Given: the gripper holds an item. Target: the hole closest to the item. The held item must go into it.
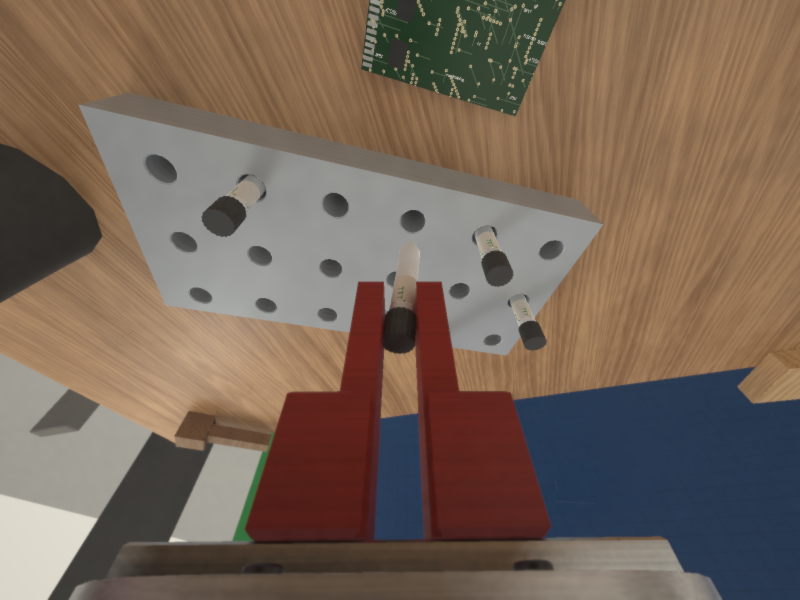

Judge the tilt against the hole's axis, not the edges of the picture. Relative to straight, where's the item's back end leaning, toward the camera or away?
It's leaning away from the camera.
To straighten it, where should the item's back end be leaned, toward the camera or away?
It should be leaned toward the camera.
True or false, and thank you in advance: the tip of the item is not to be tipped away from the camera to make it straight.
False
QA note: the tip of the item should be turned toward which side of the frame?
Left
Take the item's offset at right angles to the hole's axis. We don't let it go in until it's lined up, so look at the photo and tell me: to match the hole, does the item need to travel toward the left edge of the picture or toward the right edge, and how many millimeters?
Toward the right edge, 1.0 mm
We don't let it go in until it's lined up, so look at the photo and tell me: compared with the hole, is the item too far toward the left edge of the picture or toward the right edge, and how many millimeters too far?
Toward the left edge, 1.0 mm
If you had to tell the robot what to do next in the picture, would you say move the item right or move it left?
I'd say move it right.
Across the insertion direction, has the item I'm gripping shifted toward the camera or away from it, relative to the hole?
It has shifted away from the camera.
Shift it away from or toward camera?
Toward
